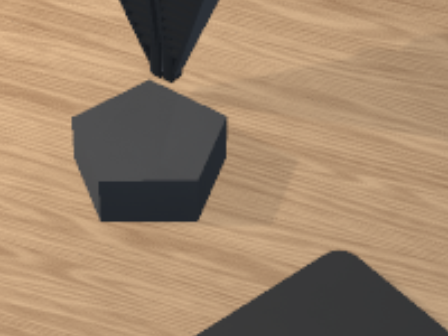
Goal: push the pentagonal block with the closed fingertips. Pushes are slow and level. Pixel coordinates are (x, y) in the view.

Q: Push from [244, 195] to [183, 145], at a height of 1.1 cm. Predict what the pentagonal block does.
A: It slides, and turns counterclockwise by about 20° (seen from above).
